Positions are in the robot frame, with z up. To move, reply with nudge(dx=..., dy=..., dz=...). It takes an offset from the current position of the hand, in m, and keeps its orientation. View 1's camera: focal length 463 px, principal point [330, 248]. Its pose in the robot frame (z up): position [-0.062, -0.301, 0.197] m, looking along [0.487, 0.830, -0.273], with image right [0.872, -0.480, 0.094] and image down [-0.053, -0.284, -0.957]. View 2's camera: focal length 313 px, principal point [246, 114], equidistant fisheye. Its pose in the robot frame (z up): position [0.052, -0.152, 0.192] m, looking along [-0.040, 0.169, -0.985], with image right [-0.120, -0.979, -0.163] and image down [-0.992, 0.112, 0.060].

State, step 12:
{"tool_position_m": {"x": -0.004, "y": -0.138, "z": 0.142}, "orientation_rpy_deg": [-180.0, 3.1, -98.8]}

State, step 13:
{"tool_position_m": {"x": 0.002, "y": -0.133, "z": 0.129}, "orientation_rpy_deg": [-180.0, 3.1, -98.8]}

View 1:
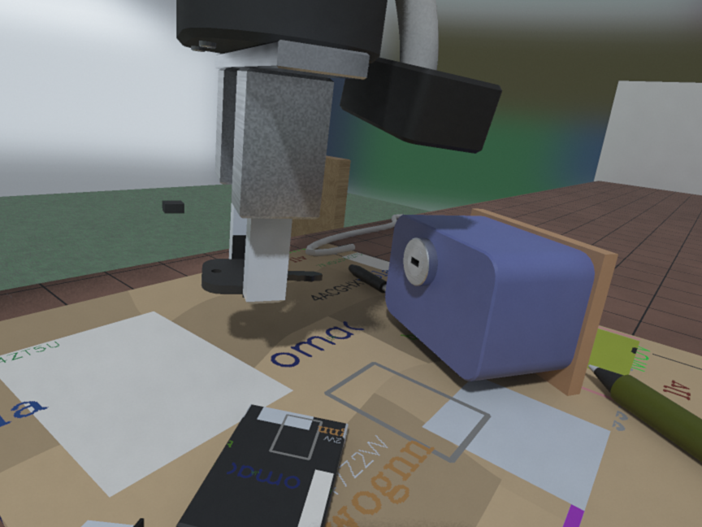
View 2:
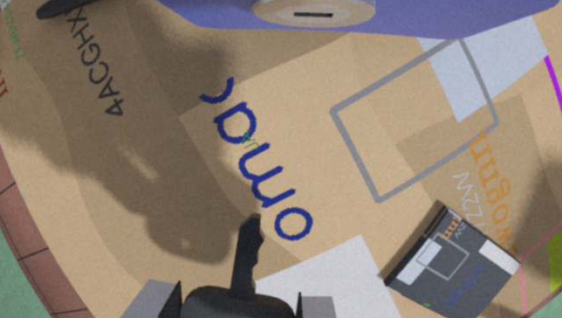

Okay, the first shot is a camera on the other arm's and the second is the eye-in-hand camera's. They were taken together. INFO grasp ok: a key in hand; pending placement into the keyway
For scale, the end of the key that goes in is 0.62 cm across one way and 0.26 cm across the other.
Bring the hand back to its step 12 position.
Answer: nudge(dx=-0.006, dy=-0.005, dz=0.013)

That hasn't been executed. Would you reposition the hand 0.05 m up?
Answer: nudge(dx=0.000, dy=0.000, dz=0.050)

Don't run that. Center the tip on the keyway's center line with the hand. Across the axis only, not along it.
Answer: nudge(dx=-0.001, dy=-0.009, dz=0.009)
